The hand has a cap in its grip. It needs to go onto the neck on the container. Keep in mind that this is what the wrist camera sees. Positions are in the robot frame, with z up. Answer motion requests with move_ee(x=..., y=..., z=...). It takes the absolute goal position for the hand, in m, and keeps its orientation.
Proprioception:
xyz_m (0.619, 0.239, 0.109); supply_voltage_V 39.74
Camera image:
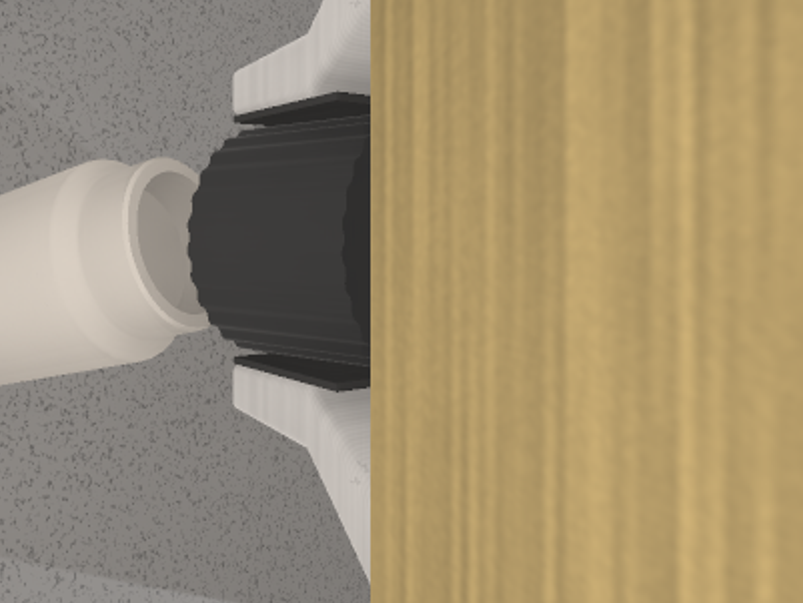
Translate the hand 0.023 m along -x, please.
move_ee(x=0.596, y=0.239, z=0.109)

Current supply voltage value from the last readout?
39.74 V
